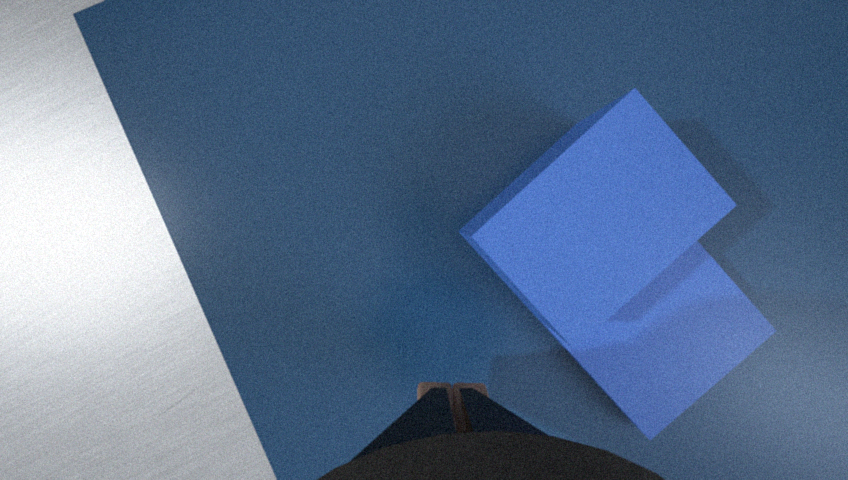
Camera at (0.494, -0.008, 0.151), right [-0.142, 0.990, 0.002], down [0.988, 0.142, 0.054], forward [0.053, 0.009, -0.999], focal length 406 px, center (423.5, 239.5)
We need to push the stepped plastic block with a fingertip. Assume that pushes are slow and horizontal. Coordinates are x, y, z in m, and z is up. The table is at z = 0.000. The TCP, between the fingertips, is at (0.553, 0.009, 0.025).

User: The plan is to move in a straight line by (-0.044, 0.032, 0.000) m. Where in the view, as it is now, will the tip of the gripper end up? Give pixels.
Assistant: (572, 287)

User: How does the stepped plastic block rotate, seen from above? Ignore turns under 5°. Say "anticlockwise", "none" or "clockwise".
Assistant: none
